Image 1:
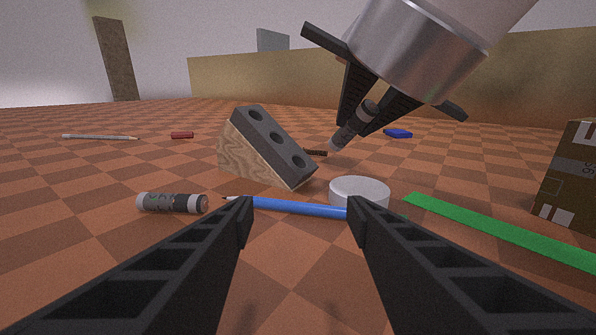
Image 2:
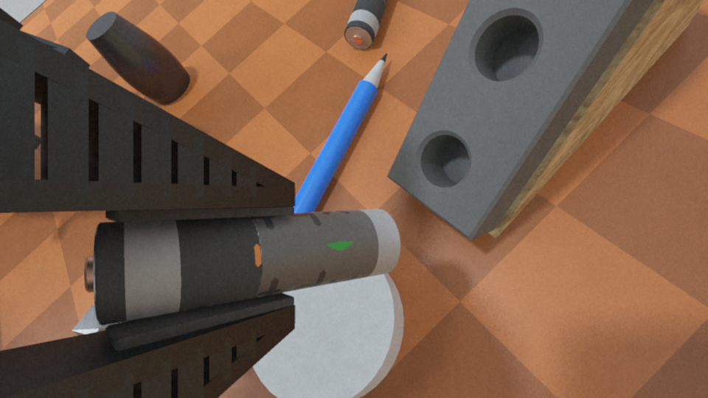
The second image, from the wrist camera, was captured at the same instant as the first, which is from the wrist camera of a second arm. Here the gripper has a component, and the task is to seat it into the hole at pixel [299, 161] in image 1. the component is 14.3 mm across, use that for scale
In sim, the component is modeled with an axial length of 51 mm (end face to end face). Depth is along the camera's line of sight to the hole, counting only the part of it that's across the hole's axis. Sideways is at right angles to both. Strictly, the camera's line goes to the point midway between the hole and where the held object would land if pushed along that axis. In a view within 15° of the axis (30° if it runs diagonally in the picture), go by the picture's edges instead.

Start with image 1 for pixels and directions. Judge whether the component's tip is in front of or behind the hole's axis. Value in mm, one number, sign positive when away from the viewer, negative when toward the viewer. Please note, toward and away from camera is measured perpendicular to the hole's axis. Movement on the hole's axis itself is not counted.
8.0
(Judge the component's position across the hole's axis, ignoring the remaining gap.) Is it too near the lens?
No
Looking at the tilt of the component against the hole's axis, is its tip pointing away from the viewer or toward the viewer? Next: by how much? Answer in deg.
Away, 15 degrees
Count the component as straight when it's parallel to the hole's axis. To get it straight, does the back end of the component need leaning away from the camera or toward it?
Away from the camera
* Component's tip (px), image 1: (334, 145)
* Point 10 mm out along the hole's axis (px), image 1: (305, 154)
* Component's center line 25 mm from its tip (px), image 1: (351, 127)
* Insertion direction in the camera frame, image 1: [-0.52, 0.62, 0.59]
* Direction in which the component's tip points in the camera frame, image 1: [-0.41, 0.48, 0.77]
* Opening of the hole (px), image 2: (441, 161)
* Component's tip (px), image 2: (380, 241)
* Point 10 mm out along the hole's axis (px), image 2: (423, 162)
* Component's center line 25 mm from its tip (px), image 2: (270, 253)
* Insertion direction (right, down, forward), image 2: [0.68, -0.11, 0.73]
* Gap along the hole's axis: 32.3 mm
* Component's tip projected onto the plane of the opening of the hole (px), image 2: (449, 218)
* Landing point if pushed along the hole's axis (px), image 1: (314, 167)
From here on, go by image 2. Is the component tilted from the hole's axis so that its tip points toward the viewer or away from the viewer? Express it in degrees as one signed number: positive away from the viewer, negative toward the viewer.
-13
